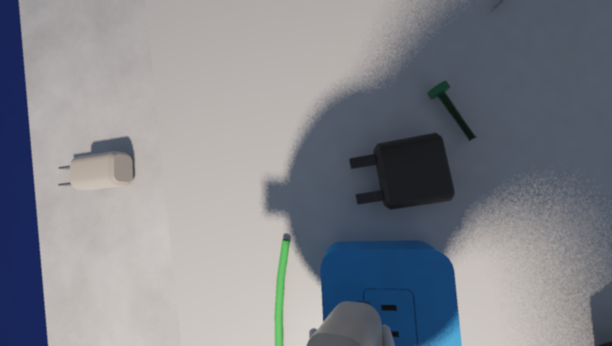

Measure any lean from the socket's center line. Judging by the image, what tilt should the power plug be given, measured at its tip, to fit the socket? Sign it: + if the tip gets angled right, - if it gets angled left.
-11°
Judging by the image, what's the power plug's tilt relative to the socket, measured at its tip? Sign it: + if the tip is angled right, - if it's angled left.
11°
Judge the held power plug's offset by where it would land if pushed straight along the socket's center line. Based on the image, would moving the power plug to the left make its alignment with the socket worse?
Yes
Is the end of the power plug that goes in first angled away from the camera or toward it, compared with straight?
away
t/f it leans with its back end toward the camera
true
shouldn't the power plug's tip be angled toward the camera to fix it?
yes
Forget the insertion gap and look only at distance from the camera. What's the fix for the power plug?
Move it away from the camera.
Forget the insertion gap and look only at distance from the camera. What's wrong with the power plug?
Too close to the camera.
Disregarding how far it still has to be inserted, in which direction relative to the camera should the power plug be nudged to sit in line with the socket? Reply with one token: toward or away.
away
